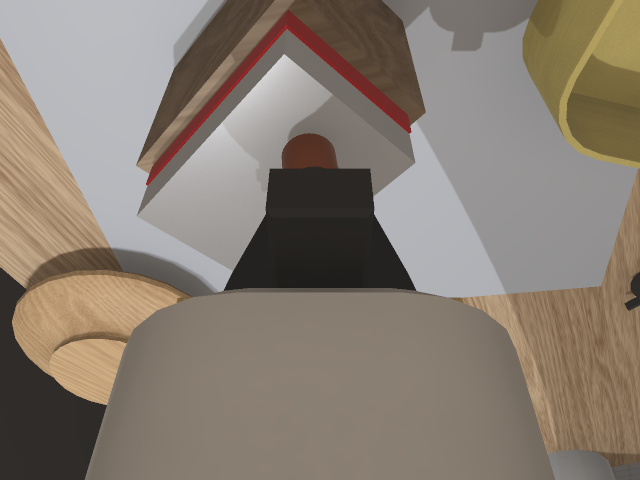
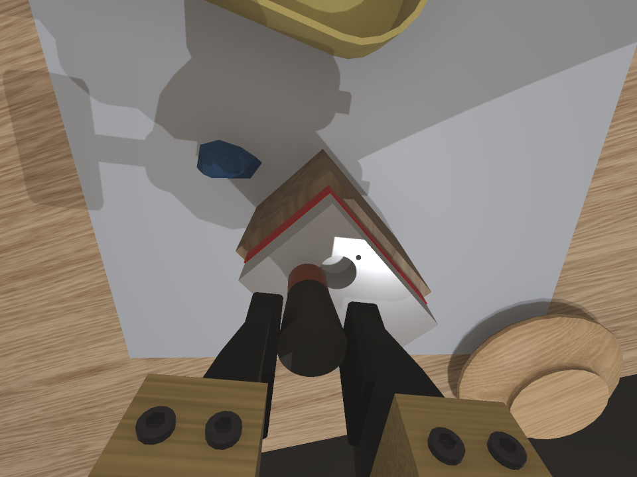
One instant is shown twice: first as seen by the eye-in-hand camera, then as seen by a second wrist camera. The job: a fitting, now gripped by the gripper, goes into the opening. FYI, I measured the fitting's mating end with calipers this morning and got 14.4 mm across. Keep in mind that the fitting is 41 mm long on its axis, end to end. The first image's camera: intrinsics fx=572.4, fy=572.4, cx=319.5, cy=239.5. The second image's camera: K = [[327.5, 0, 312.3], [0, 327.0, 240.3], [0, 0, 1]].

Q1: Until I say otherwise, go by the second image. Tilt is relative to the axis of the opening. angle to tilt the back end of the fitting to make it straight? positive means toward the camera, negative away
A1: -4°

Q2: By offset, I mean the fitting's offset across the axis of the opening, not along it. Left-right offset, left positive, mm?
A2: 11.9 mm

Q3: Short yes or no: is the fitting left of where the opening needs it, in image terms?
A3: Yes

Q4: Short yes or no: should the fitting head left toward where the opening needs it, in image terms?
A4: No

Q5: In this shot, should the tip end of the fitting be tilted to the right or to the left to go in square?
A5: It should be tilted to the right.

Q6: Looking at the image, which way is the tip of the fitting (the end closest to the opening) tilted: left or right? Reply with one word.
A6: left
